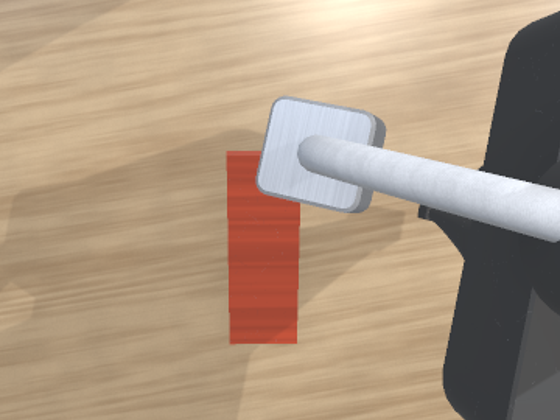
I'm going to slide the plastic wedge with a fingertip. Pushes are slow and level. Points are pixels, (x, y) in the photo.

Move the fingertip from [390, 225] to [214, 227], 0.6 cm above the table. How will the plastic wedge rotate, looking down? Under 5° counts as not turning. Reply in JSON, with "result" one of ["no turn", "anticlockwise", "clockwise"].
{"result": "clockwise"}
